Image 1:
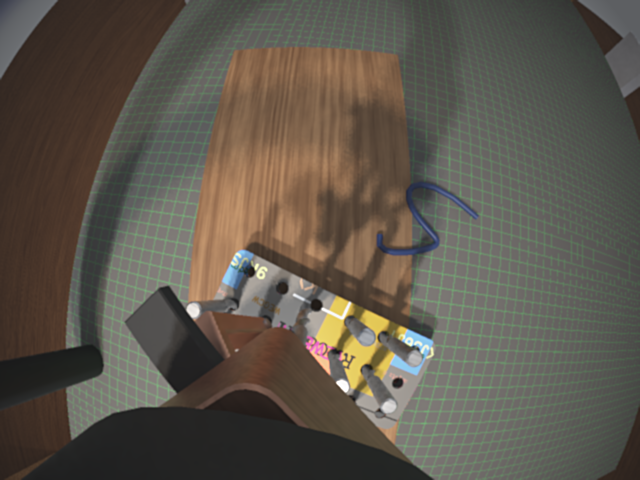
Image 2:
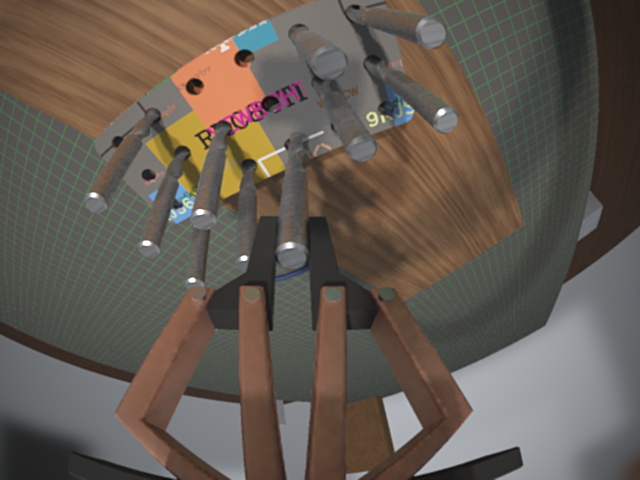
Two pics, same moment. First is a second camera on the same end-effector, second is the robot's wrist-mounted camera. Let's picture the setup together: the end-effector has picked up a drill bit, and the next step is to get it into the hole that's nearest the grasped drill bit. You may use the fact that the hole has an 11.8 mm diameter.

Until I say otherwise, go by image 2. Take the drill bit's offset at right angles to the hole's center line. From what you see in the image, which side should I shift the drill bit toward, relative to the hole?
The left
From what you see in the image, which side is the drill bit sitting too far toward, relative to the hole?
The right
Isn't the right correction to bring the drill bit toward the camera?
No
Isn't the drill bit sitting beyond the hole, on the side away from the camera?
No
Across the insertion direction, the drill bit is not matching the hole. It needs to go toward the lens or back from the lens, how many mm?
Back from the lens, 8 mm.
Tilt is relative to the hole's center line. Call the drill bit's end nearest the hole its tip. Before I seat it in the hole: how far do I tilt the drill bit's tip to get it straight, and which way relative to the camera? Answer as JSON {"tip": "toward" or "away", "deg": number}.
{"tip": "toward", "deg": 9}
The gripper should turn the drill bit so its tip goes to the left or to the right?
So the tip goes to the left.
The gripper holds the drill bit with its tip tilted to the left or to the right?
The tip is tilted to the right.
